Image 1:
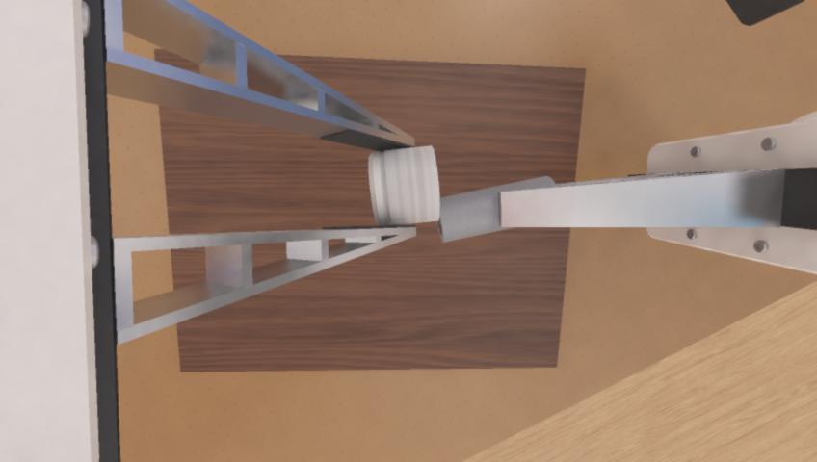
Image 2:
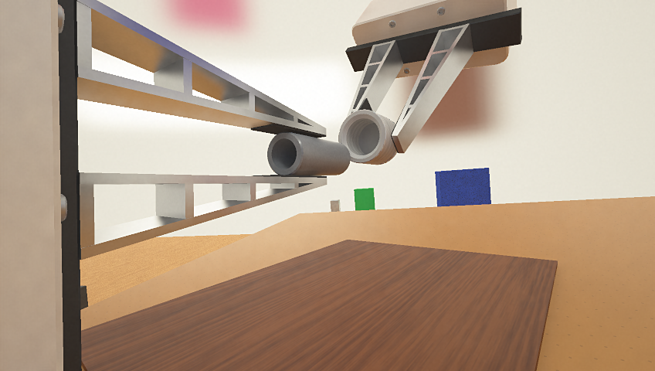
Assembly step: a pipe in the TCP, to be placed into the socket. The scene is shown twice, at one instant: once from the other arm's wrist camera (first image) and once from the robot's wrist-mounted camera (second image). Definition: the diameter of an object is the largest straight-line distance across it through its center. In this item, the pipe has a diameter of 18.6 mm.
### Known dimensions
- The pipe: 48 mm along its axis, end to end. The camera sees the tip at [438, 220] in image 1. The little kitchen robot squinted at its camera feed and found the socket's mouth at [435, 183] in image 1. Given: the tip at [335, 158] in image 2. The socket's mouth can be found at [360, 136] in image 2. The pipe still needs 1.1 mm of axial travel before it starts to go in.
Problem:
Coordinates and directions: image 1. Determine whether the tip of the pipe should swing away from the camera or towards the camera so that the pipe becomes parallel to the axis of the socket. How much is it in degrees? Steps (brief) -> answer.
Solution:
Tip at [438, 220]
20 mm back along its center line: [485, 211]
If it were straight, that would be at [485, 215]
The difference has a component of 0.1 px away from the camera
At about 0.54 px/mm, that's 0.1 / 0.54 = 0.2 mm
Its tail end leans asin(0.2 / 20) = 1° that way, so its tip points towards the camera
Final answer: Away, 1°
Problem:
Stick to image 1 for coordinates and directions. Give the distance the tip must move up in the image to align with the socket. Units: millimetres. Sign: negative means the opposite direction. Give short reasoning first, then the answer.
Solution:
Tip at [438, 220], socket at [435, 183]
Gap along the axis ≈ 1.1 mm
Pushed straight in, it lands at [436, 221]
Its miss has a component of 37.1 px down in the image
Scale that way ≈ 2.49 px/mm
Offset = 37.1 / 2.49 = 14.9 mm
Final answer: 14.9
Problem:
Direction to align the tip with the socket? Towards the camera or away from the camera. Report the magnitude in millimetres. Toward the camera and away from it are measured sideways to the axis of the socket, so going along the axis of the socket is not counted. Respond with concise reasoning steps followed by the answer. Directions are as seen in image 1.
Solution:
Image 1: tip at [438, 220], socket at [435, 183]
Image 2: tip at [335, 158], socket at [360, 136]
Let g be the gap along the axis, d the offset away from image 1's camera, and s the offset downward in image 1
s ≈ 14.9 mm
In image 1 it looks 0.0 mm out along the axis: 1.0 g - 0.09 d = 0.0
In image 2 it looks 15.5 mm across the axis (down is positive): 0.97 d + 0.26 s = 15.5
Solving: g = 1.1 mm, d = 12.0 mm
Final answer: Towards, 12.0 mm
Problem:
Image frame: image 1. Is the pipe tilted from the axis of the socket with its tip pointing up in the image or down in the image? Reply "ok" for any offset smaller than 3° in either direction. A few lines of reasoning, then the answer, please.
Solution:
Tip at [438, 220]
20 mm back along its center line: [485, 211]
If it were straight, that would be at [485, 215]
The difference has a component of 4.7 px up in the image
At about 2.37 px/mm, that's 4.7 / 2.37 = 2.0 mm
Its tail end leans asin(2.0 / 20) = 6° that way, so its tip points down in the image
Final answer: Down
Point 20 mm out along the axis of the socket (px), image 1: [486, 178]
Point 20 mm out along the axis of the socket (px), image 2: [341, 131]
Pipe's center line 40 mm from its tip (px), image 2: [295, 155]
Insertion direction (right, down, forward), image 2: [0.55, -0.02, 0.83]
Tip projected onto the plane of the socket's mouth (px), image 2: [336, 158]
